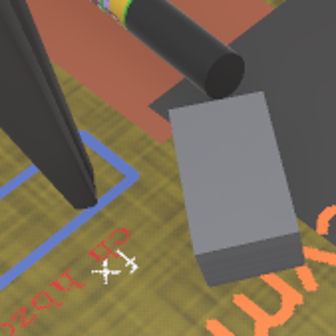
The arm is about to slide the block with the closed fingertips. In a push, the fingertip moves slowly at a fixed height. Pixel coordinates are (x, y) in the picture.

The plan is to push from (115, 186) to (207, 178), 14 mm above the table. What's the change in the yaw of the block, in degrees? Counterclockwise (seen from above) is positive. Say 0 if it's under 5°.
0

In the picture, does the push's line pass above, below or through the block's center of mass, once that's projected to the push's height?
Through it

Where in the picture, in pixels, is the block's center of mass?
(236, 187)
